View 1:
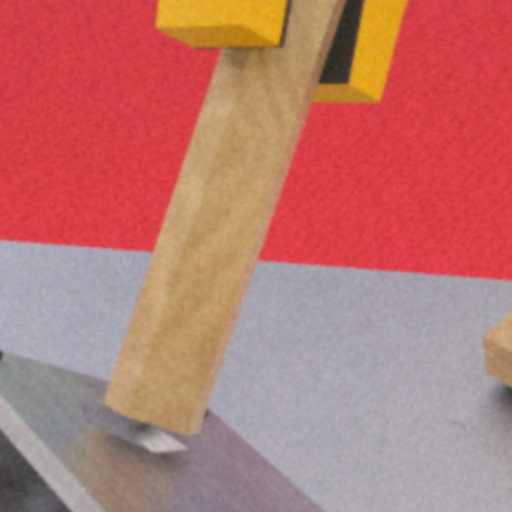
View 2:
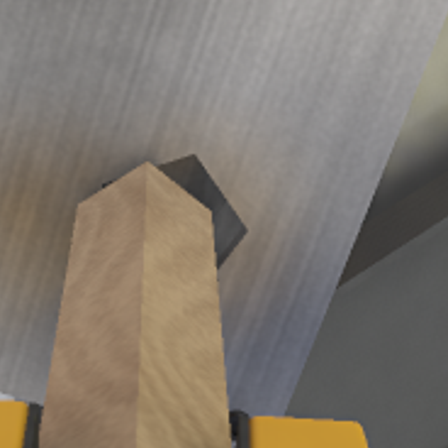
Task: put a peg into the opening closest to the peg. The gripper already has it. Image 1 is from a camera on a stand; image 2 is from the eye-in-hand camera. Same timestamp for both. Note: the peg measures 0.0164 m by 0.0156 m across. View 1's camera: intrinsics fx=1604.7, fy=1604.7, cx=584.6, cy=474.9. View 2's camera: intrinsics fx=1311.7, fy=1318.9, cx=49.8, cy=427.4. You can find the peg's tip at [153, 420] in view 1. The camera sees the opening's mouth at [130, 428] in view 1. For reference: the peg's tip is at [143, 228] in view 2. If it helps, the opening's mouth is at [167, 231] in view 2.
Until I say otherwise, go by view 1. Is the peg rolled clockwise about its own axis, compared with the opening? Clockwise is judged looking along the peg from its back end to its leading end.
No
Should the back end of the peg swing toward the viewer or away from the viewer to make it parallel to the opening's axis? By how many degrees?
7° toward
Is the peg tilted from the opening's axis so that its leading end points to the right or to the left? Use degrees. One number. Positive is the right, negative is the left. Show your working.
Leading end at [153, 420]
50 mm back along its center line: [250, 132]
If it were straight, that would be at [271, 140]
The difference has a component of 22.7 px to the left
At about 6.38 px/mm, that's 22.7 / 6.38 = 3.6 mm
Its back end leans asin(3.6 / 50) = 4° that way, so its leading end points to the right
=> 4
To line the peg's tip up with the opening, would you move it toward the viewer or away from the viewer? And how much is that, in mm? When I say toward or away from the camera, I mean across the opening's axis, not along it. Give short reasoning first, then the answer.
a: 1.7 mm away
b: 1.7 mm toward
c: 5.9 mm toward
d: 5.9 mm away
View 1: leading end at [153, 420], opening at [130, 428]
View 2: leading end at [143, 228], opening at [167, 231]
Let g be the gap along the axis, d the offset away from view 1's camera, and s the offset to the right in view 1
s ≈ 2.8 mm
In view 1 it looks 2.7 mm out along the axis: 0.97 g + 0.24 d = 2.7
In view 2 it looks -2.9 mm across the axis (right is positive): -0.85 d - 0.52 s = -2.9
Solving: g = 2.4 mm, d = 1.7 mm
=> b
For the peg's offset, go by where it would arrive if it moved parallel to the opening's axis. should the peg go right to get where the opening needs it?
no
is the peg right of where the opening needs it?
yes
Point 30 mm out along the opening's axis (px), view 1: [201, 261]
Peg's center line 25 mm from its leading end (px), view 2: [139, 312]
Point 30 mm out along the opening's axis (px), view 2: [179, 298]
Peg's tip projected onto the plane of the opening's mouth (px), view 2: [142, 224]
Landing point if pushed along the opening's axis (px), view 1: [147, 432]
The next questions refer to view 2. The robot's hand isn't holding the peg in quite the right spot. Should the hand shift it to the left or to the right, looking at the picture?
It should shift it to the right.
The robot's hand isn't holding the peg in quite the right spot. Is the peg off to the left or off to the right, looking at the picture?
It's off to the left.
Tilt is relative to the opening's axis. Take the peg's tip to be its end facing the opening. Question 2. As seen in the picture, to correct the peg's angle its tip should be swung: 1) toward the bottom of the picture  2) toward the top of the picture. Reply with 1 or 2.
1
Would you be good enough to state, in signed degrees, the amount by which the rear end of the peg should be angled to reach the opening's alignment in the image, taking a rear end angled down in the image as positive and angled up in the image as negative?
-8°
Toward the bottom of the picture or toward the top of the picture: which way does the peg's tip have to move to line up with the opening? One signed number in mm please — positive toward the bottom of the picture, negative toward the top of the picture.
0.8
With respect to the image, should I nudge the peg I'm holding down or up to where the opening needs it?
down
